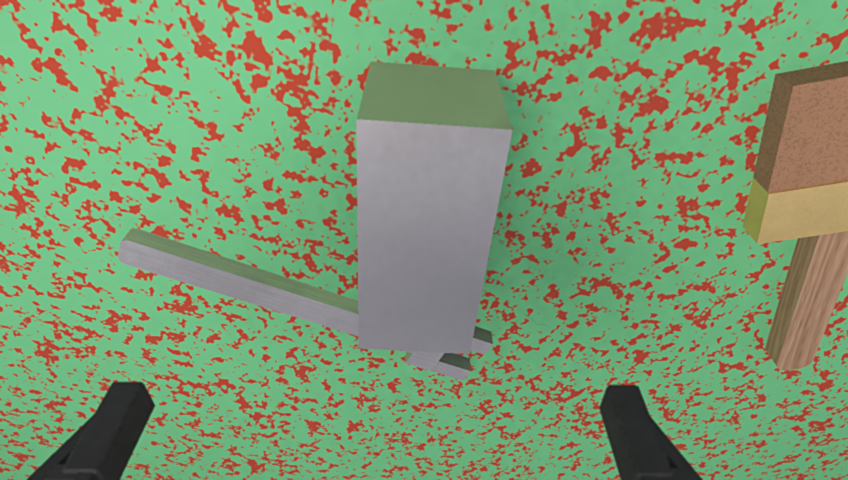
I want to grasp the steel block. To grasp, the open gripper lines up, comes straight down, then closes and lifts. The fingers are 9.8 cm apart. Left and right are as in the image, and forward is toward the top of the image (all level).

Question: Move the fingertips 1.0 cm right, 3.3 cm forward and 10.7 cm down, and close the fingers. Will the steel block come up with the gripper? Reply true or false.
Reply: false

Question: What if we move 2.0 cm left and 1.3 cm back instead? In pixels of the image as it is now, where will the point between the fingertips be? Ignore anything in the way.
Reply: [295, 429]

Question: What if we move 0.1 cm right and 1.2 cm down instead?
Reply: [383, 353]

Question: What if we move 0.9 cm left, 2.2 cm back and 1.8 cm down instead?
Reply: [351, 386]

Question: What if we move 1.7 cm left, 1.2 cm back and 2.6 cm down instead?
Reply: [322, 338]

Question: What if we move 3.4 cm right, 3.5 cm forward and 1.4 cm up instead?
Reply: [580, 334]

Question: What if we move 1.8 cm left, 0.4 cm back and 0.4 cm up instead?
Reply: [293, 424]

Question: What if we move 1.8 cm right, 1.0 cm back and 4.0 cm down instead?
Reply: [450, 298]
